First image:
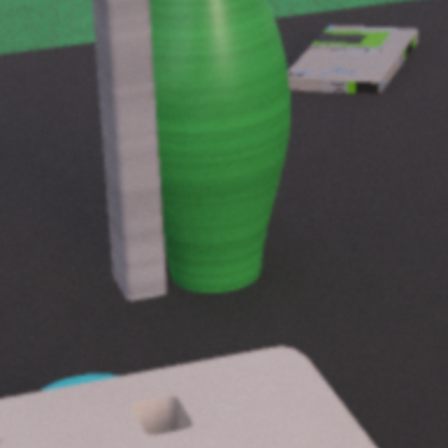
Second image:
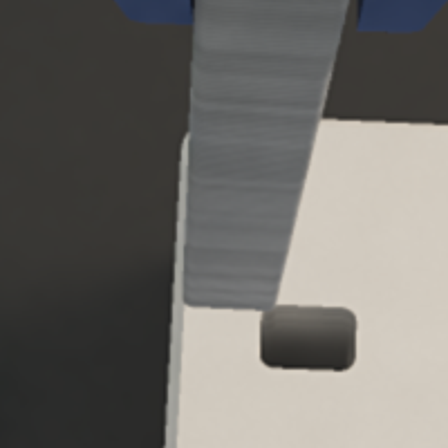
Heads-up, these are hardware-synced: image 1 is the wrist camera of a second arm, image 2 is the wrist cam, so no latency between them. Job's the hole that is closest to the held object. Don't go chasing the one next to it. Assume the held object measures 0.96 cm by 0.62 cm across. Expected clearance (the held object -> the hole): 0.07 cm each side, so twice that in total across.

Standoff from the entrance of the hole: 18.4 mm
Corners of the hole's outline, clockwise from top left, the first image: (128, 403), (175, 393), (195, 427), (146, 437)
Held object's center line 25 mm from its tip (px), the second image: (243, 186)
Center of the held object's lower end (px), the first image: (139, 283)
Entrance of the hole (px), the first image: (161, 415)
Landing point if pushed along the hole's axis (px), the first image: (148, 389)
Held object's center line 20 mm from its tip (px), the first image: (131, 162)
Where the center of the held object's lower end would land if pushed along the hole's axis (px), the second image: (232, 332)
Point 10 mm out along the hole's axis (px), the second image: (311, 310)
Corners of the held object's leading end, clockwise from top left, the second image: (184, 248), (278, 253), (276, 311), (181, 307)
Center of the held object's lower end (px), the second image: (230, 280)
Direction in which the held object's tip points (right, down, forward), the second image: [-0.09, 0.20, 0.98]
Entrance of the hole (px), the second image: (308, 337)
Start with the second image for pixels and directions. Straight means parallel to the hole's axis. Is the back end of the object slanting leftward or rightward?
It slants rightward.
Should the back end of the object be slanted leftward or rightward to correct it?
It should be slanted leftward.
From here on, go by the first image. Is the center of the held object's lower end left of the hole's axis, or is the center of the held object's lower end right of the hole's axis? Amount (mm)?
1.7 mm left
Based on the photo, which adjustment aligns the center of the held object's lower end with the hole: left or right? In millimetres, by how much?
1.7 mm right
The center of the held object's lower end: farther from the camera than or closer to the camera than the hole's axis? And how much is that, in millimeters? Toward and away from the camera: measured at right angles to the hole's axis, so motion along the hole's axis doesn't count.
8.4 mm farther
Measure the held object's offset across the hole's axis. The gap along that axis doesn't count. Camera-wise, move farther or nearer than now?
Nearer
